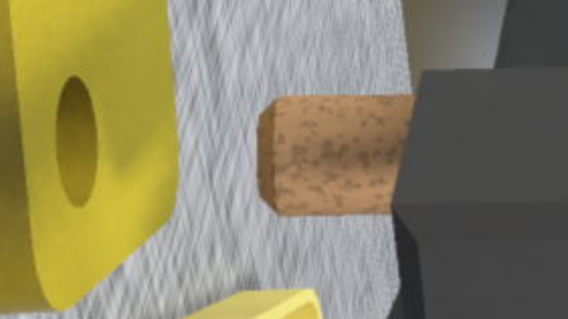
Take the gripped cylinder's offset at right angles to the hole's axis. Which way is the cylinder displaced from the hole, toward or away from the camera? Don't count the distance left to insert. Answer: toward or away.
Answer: away
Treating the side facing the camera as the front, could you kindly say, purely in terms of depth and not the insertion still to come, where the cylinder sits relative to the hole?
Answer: Behind it
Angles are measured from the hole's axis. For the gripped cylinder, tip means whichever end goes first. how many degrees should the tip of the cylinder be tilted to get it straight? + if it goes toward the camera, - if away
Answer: -6°
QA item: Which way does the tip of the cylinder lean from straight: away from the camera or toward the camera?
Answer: The tip leans 6° toward the camera.
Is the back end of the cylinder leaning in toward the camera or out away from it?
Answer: away
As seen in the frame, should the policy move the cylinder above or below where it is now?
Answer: Above
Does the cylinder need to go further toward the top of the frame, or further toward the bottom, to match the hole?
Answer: Further toward the top
